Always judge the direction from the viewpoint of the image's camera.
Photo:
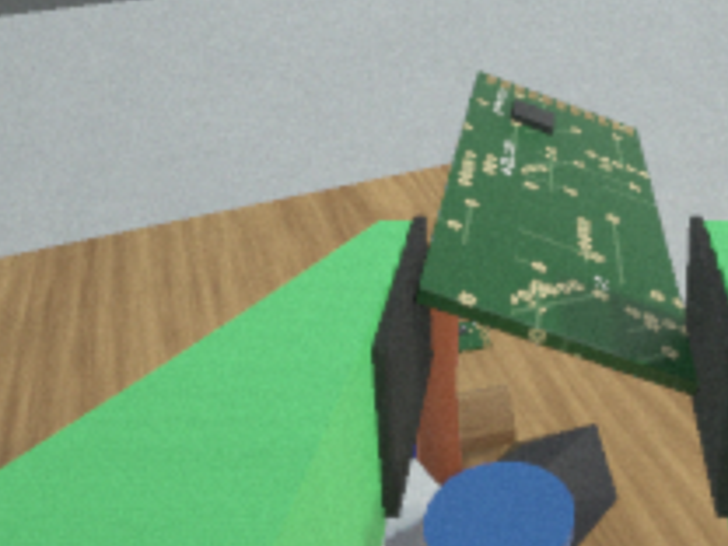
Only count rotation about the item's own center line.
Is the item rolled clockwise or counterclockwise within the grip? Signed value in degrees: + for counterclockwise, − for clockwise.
-21

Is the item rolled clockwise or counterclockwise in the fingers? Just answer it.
clockwise
